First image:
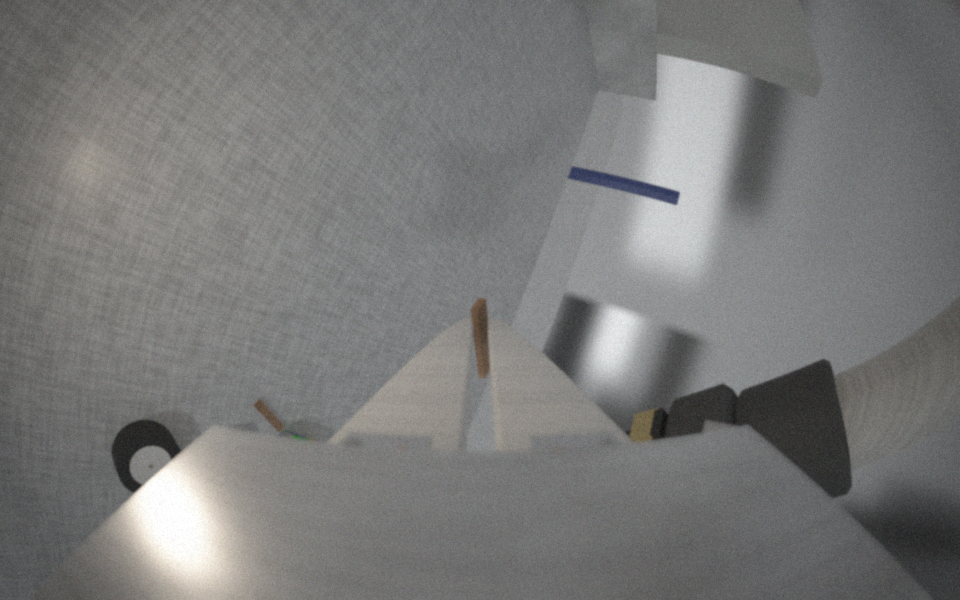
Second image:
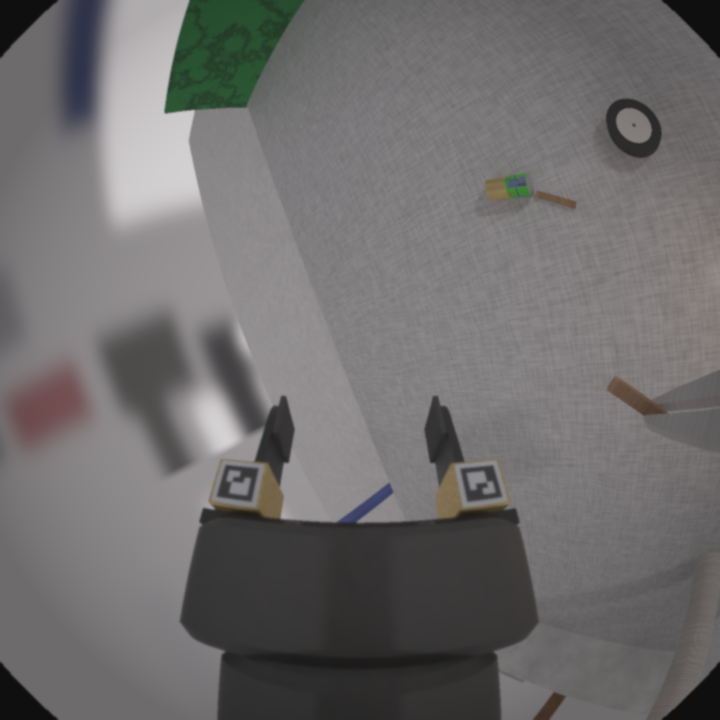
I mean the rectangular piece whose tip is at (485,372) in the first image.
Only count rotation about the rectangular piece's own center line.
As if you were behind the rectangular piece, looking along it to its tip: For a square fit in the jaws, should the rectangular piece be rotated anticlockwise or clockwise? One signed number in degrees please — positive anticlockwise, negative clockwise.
27

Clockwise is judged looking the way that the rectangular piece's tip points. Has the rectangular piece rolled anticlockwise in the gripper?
No

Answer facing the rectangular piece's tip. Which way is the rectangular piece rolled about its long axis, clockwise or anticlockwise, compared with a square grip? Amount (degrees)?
Anticlockwise, 27 degrees

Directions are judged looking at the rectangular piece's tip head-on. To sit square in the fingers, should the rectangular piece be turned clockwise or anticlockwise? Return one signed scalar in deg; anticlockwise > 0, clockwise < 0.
-27
